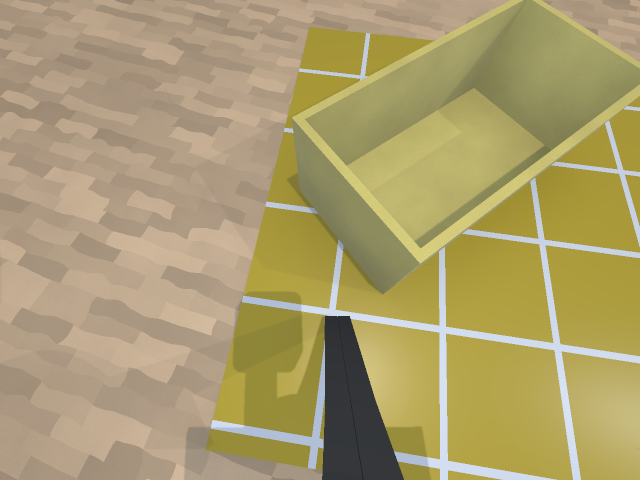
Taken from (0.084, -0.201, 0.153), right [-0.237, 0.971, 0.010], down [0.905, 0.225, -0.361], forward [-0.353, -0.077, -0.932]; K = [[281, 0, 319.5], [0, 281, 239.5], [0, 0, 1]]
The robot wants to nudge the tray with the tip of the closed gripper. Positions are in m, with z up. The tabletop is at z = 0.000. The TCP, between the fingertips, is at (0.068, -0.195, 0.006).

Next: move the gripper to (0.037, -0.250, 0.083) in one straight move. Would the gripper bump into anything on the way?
No.

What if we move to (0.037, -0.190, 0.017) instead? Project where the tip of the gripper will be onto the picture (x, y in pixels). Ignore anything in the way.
(359, 257)

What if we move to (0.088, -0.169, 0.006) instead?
(381, 376)

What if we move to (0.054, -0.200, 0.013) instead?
(333, 287)
